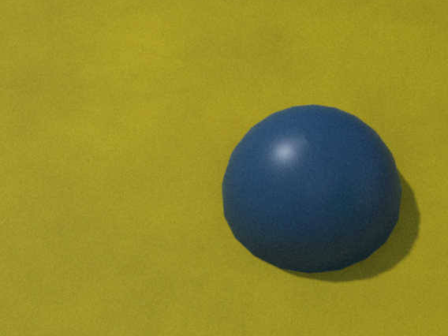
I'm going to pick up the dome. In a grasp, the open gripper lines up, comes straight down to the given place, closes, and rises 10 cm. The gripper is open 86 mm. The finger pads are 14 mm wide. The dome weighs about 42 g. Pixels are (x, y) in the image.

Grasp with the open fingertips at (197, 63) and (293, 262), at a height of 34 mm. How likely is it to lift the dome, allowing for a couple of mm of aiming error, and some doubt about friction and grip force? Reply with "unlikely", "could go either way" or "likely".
unlikely
